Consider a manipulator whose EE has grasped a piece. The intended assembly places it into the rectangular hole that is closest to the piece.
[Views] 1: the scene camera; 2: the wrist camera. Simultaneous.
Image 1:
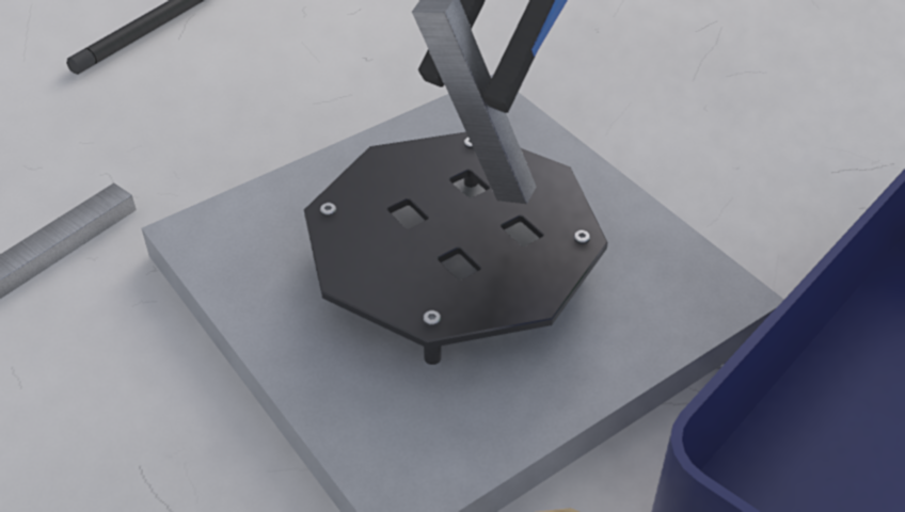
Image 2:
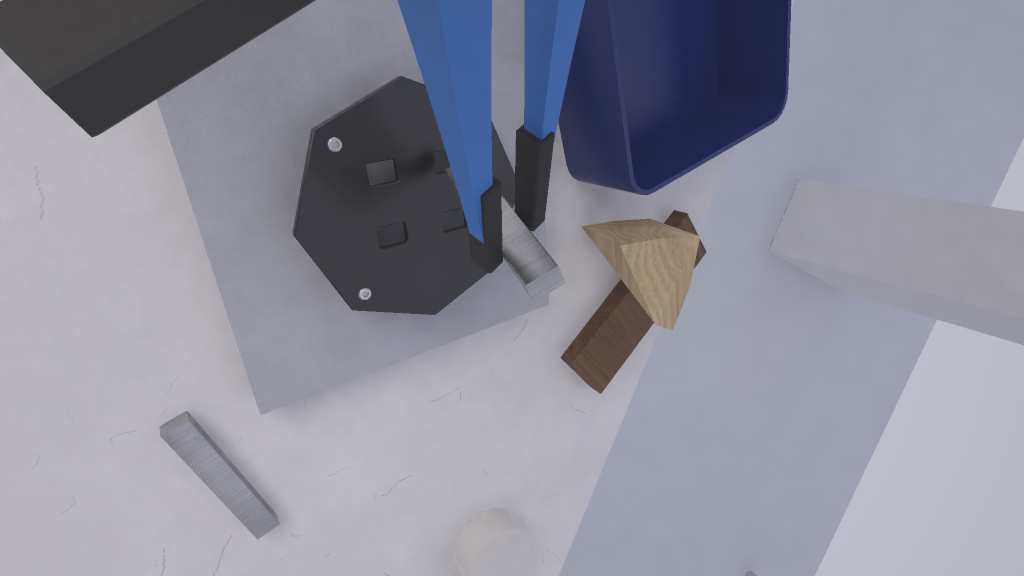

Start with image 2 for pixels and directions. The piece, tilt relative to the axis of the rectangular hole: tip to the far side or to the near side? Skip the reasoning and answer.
Far side
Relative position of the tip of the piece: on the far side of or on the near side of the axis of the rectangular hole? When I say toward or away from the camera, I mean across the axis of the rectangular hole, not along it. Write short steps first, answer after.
Image 2: tip at (461, 170), rectangular hole at (448, 161)
Image 1: tip at (516, 193), rectangular hole at (522, 230)
Let g be the gap along the axis, d the offset away from image 2's camera, and s the offset downward in image 2
s ≈ 1.9 mm
In image 2 it looks 5.3 mm out along the axis: 0.48 g + 0.88 d - 0.01 s = 5.3
In image 1 it looks 10.6 mm out along the axis: 0.72 g - 0.65 d - 0.23 s = 10.6
Solving: g = 13.9 mm, d = -1.6 mm
Final answer: Near side
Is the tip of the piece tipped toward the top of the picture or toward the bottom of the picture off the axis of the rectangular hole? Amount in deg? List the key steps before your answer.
Tip at (461, 170)
50 mm back along its center line: (518, 247)
If it were straight, that would be at (549, 193)
The difference has a component of 59.5 px toward the bottom of the picture
At about 3.55 px/mm, that's 59.5 / 3.55 = 16.8 mm
Its back end leans asin(16.8 / 50) = 20° that way, so its tip points toward the top of the picture
Final answer: Up, 20°
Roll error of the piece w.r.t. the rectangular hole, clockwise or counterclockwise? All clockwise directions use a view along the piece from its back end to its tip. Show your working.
Across its tip, its midline runs from (449, 177) to (473, 162)
Matched to the rectangular hole, that would run from (448, 171) to (475, 168)
So it's rolled about 26° counterclockwise
Final answer: Counterclockwise
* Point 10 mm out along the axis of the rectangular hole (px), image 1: (523, 205)
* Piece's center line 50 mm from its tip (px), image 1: (458, 59)
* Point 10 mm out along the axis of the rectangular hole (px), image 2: (461, 164)
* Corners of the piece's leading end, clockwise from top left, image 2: (445, 169), (469, 154), (477, 170), (453, 184)
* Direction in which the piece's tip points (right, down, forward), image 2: [-0.39, -0.60, 0.70]
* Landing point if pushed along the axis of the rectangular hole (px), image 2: (443, 165)
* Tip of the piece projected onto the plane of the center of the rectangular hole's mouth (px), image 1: (514, 228)
